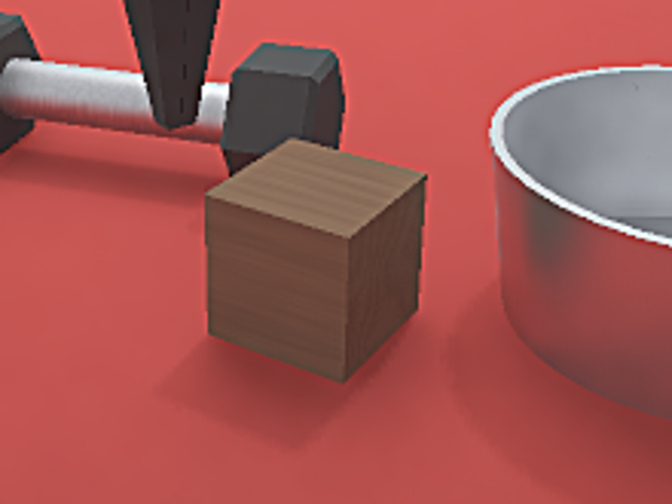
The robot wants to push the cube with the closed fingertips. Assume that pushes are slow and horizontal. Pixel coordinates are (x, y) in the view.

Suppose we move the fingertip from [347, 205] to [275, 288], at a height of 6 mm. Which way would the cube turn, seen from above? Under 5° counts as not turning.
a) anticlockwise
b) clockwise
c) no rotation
a
